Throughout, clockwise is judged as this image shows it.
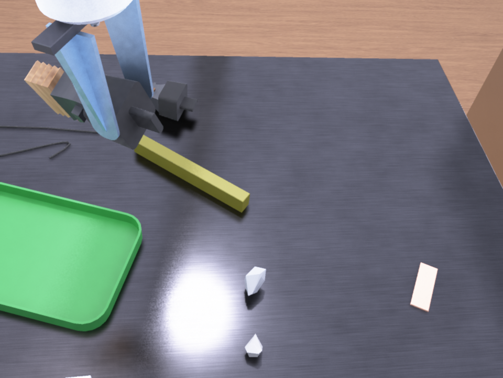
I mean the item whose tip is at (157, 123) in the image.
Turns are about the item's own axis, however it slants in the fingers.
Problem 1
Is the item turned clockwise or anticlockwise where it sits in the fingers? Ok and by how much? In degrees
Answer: anticlockwise, 16.9°
